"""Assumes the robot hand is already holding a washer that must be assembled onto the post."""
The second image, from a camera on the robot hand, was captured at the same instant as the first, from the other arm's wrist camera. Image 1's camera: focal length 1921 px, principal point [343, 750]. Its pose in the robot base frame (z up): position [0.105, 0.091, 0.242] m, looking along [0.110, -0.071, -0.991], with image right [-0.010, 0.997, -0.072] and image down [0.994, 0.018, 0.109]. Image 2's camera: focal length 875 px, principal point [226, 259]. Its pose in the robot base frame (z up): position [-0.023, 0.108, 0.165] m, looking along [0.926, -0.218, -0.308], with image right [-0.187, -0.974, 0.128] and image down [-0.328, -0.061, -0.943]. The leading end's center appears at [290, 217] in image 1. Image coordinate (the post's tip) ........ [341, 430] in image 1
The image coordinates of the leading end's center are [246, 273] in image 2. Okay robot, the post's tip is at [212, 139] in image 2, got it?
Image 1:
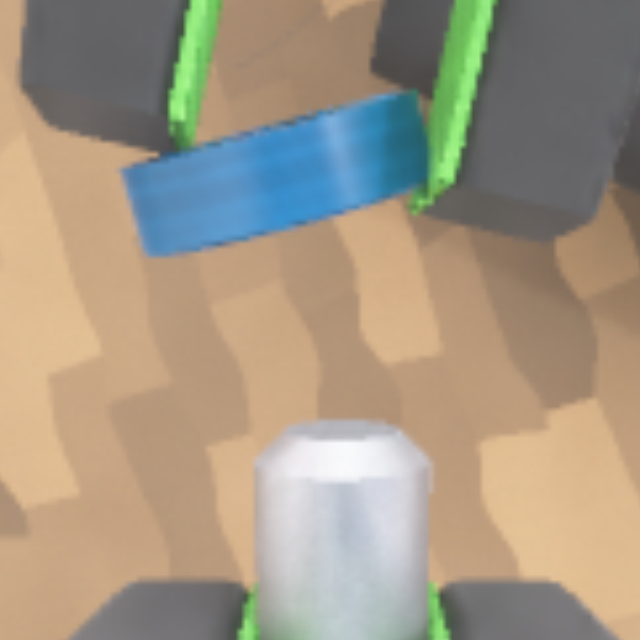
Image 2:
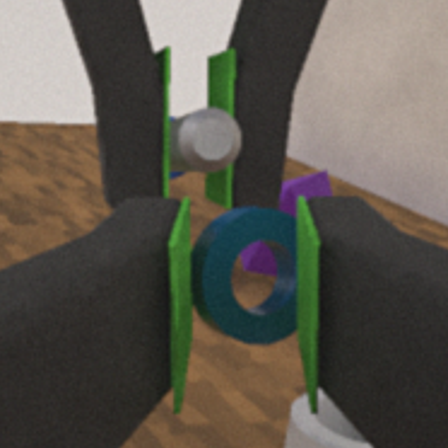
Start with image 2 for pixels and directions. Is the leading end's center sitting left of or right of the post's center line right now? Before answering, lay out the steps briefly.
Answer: Leading end at [246, 273], post at [212, 139]
Gap along the axis ≈ 9.4 mm
Pushed straight on, it lands at [231, 266]
Its miss has a component of 18.6 px right
Scale that way ≈ 6.78 px/mm
Offset = 18.6 / 6.78 = 2.7 mm
So: Right
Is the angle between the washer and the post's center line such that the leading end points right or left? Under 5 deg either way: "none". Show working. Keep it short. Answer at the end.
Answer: Leading end at [246, 273]
10 mm back along its center line: [283, 281]
If it were straight, that would be at [264, 282]
The difference has a component of 19.0 px right
At about 7.75 px/mm, that's 19.0 / 7.75 = 2.5 mm
Its back end leans asin(2.5 / 10) = 14° that way, so its leading end points left
So: Left
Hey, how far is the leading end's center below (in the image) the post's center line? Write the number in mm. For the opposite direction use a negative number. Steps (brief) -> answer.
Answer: Leading end at [246, 273], post at [212, 139]
Gap along the axis ≈ 9.4 mm
Pushed straight on, it lands at [231, 266]
Its miss has a component of 126.8 px down in the image
Scale that way ≈ 6.98 px/mm
Offset = 126.8 / 6.98 = 18.2 mm
So: 18.2
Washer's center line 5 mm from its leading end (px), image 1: [268, 131]
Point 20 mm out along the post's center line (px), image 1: [338, 19]
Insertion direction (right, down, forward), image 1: [0.01, 0.94, 0.34]
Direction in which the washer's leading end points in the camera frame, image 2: [-0.44, -0.09, 0.89]
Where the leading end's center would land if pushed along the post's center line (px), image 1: [293, 376]
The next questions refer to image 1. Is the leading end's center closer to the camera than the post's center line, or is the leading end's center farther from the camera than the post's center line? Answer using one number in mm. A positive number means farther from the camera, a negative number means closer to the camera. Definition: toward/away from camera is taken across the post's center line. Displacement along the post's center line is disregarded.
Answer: 18.2
